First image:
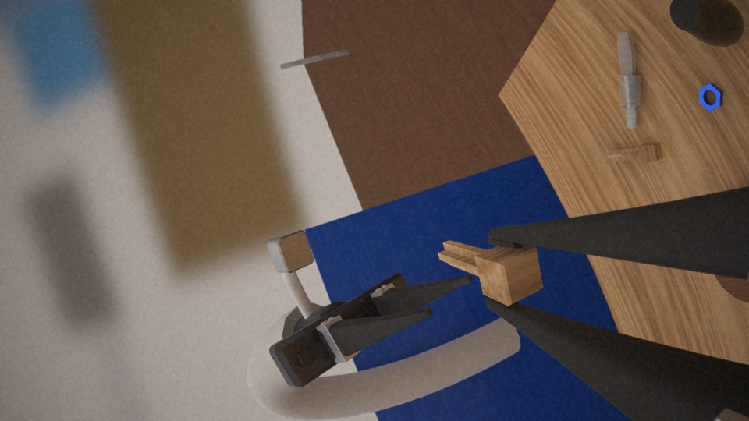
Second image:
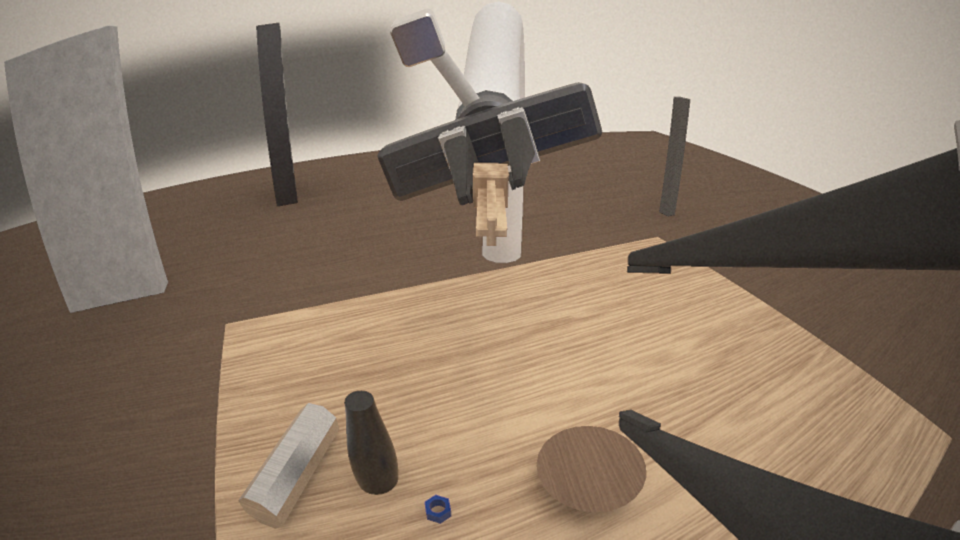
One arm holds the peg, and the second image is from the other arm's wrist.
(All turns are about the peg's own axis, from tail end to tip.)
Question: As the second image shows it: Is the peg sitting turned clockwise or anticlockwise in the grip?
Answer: Clockwise
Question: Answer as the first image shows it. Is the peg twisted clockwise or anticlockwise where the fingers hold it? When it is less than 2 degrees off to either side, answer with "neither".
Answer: Anticlockwise
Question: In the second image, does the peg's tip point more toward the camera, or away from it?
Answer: Toward
